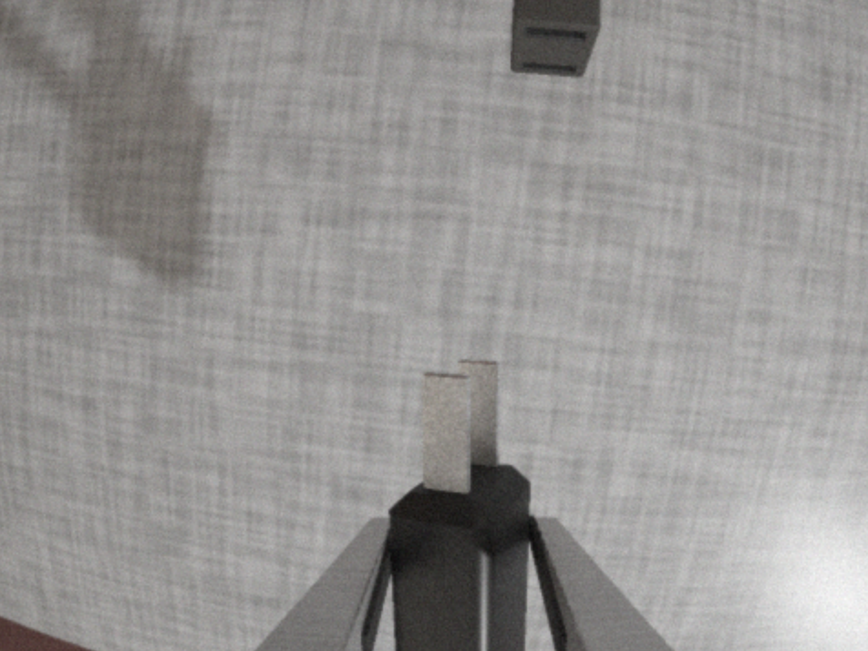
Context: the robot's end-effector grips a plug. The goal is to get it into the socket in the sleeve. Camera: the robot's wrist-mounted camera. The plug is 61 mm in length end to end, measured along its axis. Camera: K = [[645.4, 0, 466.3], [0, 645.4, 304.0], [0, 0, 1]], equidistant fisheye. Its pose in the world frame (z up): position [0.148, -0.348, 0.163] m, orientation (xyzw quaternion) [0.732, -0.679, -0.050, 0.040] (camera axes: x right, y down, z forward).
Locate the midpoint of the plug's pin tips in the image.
[463, 366]
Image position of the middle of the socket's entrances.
[551, 52]
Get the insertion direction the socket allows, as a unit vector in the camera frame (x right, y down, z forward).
[0.08, -1.00, 0.00]
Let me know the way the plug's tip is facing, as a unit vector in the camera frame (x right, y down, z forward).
[0.00, -1.00, -0.06]
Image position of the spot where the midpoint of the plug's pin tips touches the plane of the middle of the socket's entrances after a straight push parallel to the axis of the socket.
[486, 58]
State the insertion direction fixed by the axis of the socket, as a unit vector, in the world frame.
[0.99, 0.00, -0.13]
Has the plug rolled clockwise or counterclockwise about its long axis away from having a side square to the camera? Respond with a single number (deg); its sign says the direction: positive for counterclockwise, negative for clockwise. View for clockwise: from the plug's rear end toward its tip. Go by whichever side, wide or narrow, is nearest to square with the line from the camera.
+21
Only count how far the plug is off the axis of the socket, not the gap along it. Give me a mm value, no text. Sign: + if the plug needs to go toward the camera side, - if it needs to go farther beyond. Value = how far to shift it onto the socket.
3.9
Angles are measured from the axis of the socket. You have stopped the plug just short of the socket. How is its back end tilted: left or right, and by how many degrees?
Right, 4°
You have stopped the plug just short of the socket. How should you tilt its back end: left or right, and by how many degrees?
Left, 4°
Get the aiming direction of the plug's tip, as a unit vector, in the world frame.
[0.99, 0.08, -0.07]
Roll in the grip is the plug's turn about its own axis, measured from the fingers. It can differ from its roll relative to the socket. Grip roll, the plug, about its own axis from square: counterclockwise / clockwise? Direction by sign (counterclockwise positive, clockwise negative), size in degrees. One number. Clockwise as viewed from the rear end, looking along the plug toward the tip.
+21
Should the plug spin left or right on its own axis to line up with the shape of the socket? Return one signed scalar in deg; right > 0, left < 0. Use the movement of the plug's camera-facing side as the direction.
+18
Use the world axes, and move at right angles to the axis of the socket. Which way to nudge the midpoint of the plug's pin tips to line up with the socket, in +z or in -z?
+z
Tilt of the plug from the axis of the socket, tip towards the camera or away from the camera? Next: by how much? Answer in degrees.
Towards, 3°
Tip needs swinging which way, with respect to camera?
Away from the camera.
